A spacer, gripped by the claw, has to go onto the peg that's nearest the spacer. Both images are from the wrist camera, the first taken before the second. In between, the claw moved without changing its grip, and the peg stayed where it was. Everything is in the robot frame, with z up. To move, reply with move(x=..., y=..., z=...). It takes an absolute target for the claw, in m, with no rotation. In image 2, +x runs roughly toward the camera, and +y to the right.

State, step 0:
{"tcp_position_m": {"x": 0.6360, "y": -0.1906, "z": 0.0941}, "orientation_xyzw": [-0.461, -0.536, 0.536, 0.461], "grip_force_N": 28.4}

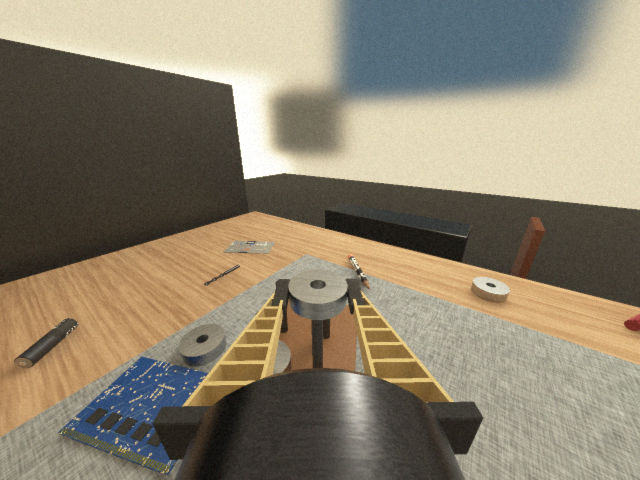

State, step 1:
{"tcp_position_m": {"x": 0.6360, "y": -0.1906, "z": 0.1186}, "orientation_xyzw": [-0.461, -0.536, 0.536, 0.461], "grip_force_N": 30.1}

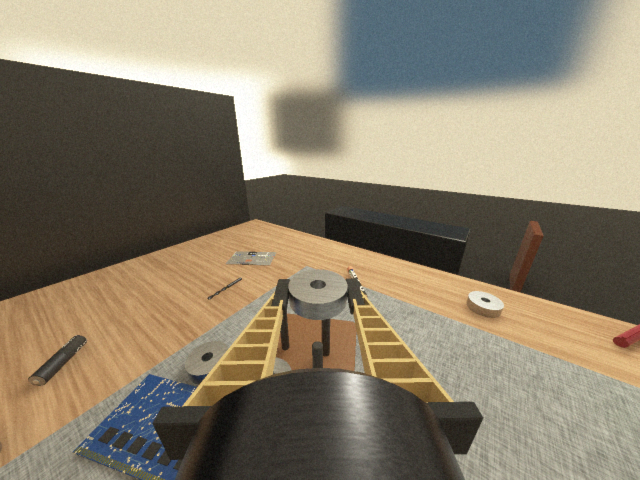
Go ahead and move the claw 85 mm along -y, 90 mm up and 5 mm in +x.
move(x=0.6410, y=-0.2756, z=0.2086)
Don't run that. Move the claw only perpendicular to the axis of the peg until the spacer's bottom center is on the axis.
move(x=0.6369, y=-0.1912, z=0.1186)
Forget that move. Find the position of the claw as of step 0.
{"x": 0.6360, "y": -0.1906, "z": 0.0941}
